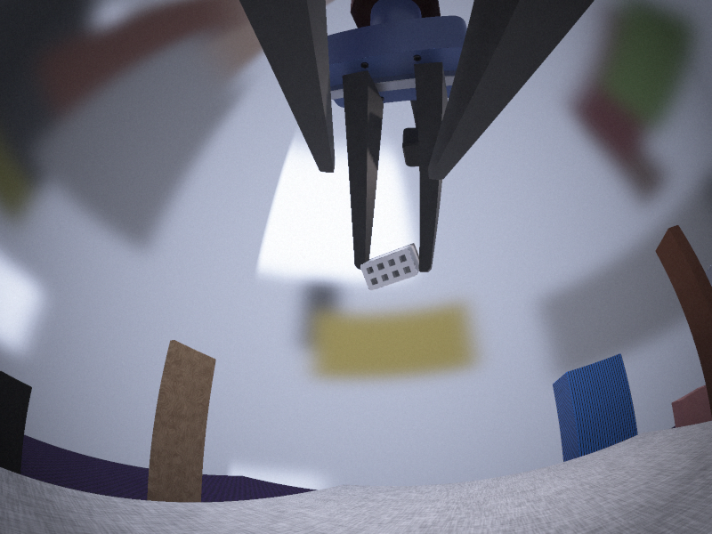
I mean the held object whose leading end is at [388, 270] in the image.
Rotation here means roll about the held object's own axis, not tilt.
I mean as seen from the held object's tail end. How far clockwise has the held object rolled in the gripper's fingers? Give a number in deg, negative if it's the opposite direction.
20.8
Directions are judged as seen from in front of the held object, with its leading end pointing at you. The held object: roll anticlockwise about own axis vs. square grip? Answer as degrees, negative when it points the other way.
20.8
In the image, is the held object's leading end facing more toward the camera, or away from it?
Toward
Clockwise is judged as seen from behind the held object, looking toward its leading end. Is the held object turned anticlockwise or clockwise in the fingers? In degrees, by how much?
20.8° clockwise
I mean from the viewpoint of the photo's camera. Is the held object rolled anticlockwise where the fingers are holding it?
Yes
